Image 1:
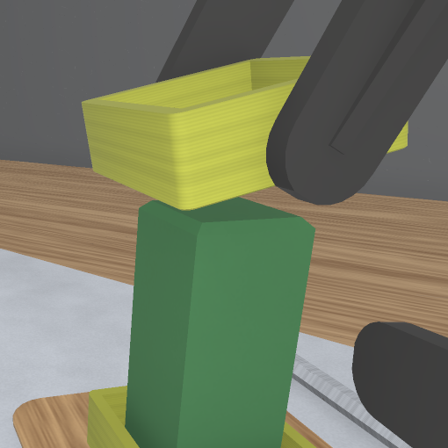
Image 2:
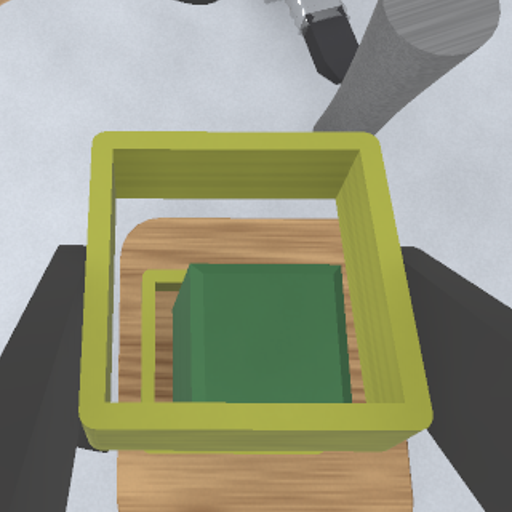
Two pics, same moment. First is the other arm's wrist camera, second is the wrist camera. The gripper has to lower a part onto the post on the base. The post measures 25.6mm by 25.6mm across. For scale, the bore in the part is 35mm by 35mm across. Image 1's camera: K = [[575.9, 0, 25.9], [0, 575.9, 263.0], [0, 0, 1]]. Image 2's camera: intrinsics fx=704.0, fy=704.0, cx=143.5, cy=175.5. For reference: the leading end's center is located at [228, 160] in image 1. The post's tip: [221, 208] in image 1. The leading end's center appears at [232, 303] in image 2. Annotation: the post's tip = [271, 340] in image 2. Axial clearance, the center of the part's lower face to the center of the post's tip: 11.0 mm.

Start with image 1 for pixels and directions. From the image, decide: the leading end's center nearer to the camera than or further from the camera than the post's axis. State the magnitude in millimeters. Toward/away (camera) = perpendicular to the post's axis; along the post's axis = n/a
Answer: Nearer, 8.7 mm
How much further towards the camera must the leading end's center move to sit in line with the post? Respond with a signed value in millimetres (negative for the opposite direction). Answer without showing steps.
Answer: -8.7
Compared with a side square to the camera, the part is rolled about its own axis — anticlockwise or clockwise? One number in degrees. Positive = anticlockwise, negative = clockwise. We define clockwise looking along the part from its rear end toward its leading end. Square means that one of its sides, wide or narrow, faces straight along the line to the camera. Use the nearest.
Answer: +31
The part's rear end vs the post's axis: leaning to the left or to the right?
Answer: Left
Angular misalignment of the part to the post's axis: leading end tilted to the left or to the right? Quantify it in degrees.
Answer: Right, 10°
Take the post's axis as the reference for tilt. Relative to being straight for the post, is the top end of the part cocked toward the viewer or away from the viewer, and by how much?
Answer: Toward the viewer, 7°
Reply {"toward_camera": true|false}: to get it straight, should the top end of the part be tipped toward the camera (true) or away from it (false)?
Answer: {"toward_camera": false}
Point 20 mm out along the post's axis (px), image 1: [232, 109]
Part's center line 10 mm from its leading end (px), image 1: [224, 107]
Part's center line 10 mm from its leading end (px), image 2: [240, 277]
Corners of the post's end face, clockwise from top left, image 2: [202, 273], [333, 274], [343, 411], [205, 411]
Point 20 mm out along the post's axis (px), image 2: [298, 328]
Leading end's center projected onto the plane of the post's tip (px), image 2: [223, 312]
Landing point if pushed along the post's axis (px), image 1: [222, 217]
